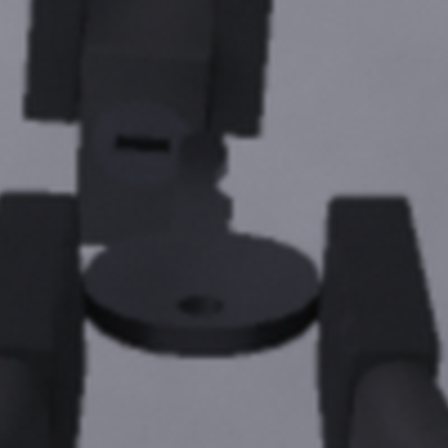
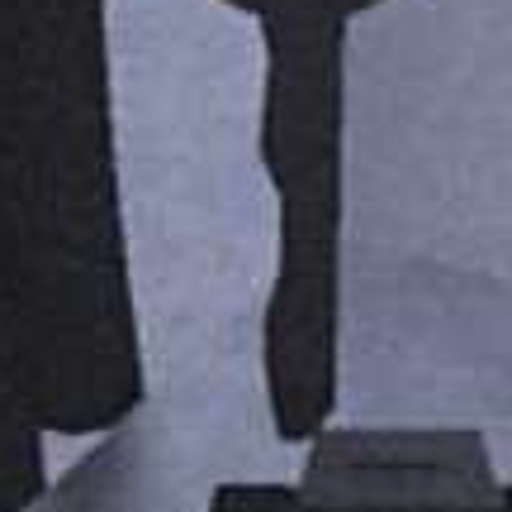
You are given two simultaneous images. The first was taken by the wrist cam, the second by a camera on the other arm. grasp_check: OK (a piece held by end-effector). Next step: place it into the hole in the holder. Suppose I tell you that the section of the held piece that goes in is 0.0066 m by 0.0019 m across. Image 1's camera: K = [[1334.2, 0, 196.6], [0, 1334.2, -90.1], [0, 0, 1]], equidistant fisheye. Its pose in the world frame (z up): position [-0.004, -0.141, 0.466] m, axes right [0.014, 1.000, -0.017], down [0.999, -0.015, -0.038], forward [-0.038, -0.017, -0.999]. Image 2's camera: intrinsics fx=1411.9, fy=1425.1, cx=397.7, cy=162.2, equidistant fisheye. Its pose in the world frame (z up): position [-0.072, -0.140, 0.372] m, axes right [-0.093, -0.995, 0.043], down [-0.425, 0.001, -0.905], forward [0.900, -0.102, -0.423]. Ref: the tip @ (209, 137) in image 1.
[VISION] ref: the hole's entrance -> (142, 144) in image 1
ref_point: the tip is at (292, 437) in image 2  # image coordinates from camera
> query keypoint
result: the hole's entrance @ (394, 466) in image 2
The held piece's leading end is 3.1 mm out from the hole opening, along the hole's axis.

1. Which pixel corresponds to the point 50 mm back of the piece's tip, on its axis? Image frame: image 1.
(200, 323)

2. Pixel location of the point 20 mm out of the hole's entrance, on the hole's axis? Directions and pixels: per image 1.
(134, 240)

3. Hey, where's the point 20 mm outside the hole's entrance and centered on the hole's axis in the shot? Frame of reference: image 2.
(394, 218)

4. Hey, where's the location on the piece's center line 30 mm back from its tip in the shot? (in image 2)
(298, 53)

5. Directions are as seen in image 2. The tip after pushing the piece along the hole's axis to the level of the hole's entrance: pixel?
(293, 476)

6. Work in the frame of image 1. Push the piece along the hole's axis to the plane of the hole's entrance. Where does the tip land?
(209, 124)

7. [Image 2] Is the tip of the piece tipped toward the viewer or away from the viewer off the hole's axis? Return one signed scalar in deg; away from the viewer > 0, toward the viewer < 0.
14

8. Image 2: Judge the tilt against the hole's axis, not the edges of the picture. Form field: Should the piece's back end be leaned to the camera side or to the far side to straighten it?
The back end should be leaned 14° to the far side.

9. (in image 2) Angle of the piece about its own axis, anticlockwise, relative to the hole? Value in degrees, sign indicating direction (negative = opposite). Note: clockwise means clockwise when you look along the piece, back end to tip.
4

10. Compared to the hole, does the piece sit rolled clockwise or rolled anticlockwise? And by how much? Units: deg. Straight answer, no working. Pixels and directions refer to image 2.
anticlockwise, 4 degrees

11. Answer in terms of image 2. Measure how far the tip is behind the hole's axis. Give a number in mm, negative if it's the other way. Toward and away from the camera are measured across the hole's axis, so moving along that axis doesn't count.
-3.4
